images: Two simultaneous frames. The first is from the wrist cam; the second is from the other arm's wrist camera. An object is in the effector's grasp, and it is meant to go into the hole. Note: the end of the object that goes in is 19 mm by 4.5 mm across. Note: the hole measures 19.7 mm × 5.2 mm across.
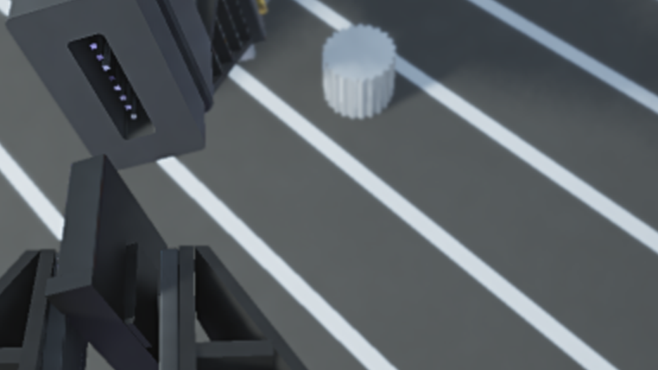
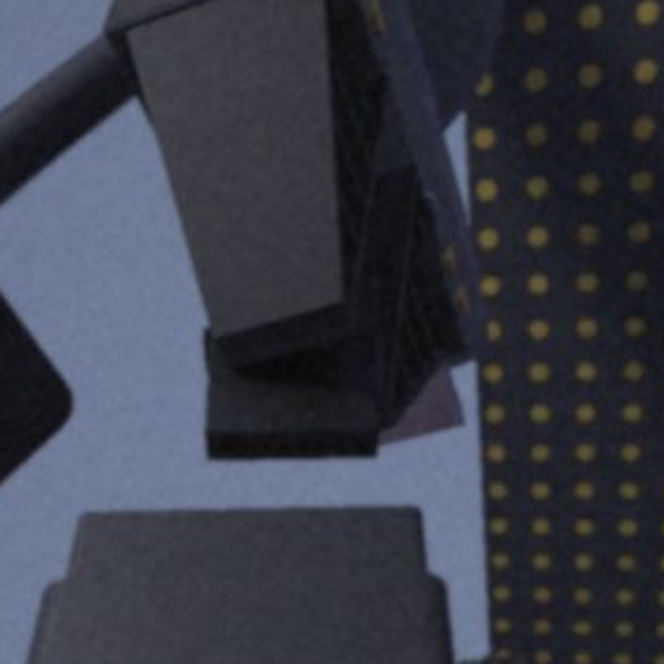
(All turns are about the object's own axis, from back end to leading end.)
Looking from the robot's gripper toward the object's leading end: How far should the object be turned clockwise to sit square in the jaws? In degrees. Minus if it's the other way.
20

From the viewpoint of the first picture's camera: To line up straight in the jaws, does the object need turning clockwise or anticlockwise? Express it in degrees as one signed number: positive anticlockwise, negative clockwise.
-20

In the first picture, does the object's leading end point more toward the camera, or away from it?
Away
